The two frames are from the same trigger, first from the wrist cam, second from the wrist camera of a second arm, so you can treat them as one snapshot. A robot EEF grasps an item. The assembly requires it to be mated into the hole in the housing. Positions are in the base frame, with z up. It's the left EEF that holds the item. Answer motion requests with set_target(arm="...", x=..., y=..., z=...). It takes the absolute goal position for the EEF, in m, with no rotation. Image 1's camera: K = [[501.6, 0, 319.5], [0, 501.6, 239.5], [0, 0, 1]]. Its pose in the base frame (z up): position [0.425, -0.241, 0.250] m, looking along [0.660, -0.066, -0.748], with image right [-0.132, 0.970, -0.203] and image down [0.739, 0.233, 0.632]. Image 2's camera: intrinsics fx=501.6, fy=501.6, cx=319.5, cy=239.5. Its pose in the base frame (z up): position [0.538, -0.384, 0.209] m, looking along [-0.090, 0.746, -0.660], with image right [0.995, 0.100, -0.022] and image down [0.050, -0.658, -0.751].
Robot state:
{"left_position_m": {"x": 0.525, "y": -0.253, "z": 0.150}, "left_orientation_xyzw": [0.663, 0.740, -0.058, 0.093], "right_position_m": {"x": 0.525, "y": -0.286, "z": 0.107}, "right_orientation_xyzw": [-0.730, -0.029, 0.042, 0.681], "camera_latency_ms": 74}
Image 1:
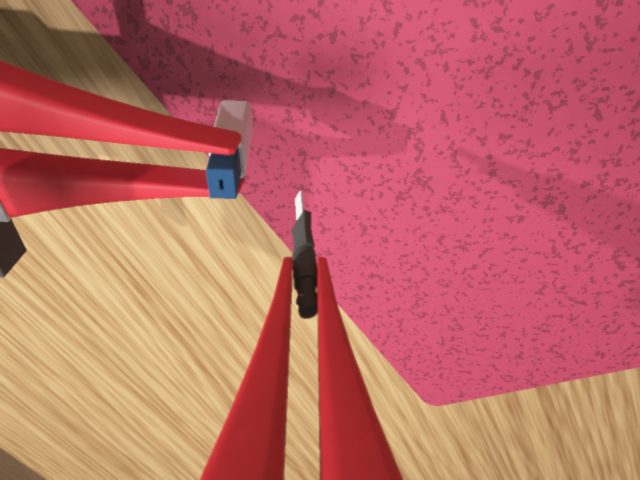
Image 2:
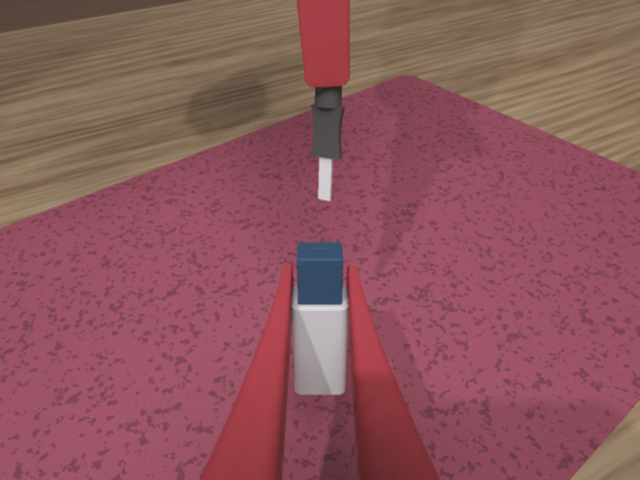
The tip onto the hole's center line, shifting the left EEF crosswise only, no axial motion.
set_target(arm="left", x=0.526, y=-0.278, z=0.156)
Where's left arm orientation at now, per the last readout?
[0.663, 0.740, -0.058, 0.093]
